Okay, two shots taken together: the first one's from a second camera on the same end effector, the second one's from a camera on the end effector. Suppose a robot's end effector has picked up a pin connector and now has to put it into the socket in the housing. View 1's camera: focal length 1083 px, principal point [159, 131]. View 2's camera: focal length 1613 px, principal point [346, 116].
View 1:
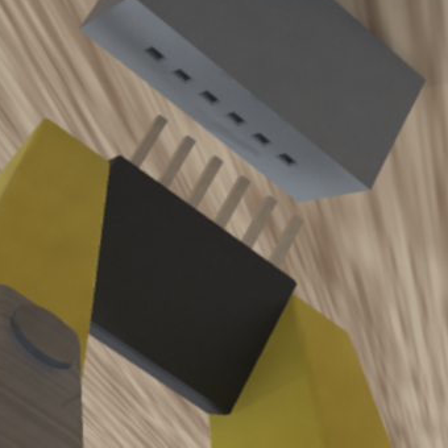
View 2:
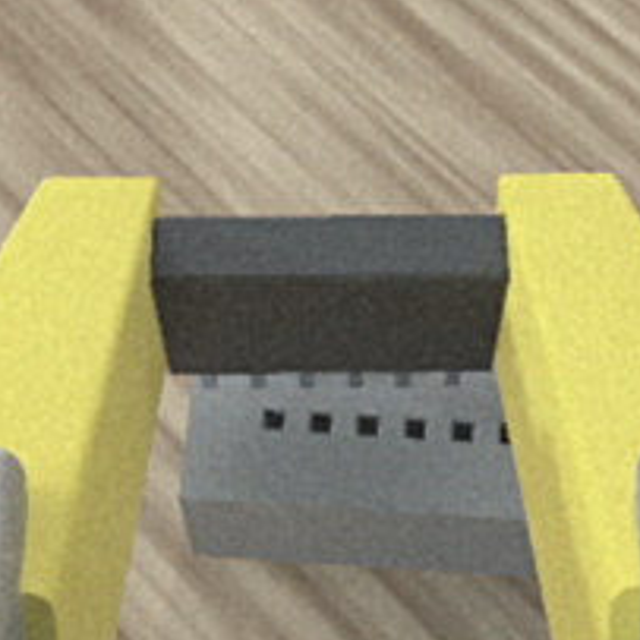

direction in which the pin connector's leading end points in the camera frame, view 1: [0.48, -0.79, 0.37]

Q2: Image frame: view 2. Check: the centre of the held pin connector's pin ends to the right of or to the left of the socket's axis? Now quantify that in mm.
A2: left, 4.6 mm

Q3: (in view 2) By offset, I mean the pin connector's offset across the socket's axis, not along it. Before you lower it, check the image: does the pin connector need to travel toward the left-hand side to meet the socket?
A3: No
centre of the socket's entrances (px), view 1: [222, 108]

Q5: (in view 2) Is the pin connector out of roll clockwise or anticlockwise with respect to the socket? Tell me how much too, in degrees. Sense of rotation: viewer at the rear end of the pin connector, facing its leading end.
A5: anticlockwise, 4°

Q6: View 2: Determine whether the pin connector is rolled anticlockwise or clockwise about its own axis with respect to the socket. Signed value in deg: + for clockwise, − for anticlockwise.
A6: -4
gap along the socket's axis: 3.9 mm
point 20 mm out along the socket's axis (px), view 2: [401, 310]
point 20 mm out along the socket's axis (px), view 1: [122, 279]
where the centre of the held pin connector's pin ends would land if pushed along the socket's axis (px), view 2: [331, 401]
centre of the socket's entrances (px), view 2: [392, 426]
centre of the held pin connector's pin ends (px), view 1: [230, 169]
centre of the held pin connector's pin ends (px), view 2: [330, 381]
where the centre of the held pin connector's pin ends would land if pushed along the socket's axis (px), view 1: [248, 138]

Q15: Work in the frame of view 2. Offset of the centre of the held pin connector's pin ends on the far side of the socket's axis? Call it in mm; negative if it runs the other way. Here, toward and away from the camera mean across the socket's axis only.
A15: +1.8

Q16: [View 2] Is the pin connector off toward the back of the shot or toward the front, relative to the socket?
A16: Toward the back
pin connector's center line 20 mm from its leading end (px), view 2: [329, 254]
